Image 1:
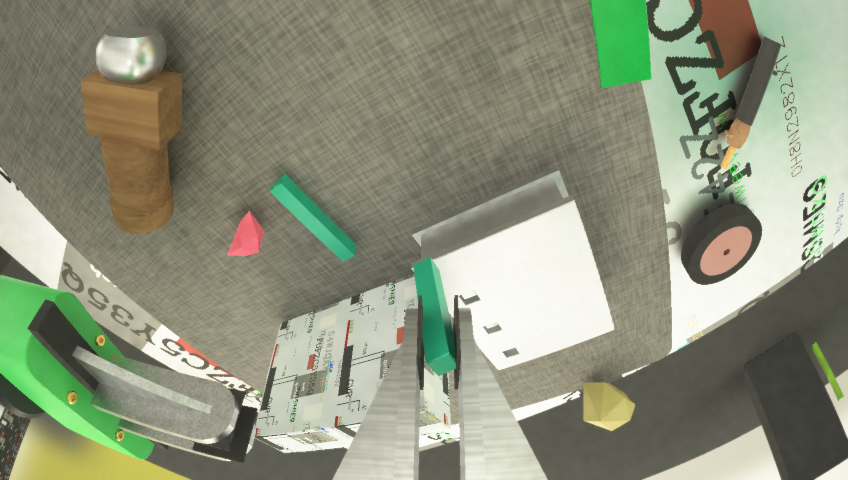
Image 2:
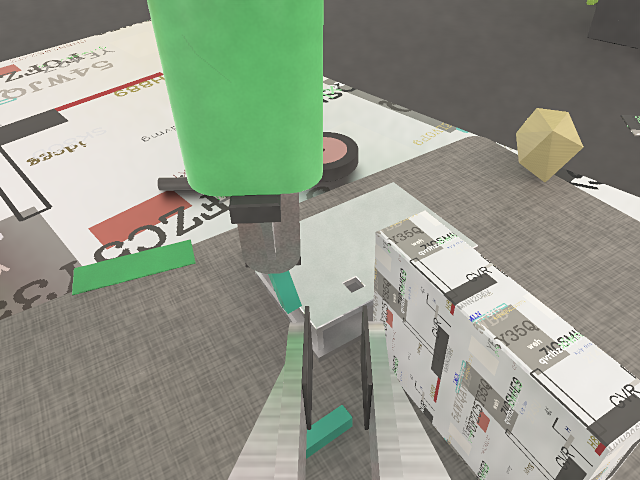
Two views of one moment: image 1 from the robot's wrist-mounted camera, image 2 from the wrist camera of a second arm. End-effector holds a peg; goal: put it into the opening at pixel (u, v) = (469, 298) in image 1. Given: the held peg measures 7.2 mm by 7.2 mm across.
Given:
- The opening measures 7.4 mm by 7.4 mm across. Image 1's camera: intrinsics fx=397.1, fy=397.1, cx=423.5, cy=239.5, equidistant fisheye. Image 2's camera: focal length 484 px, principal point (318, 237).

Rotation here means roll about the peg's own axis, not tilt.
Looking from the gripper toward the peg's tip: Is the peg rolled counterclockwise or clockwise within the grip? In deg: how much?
28° counterclockwise

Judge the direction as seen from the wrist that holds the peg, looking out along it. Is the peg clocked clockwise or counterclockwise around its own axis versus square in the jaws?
counterclockwise
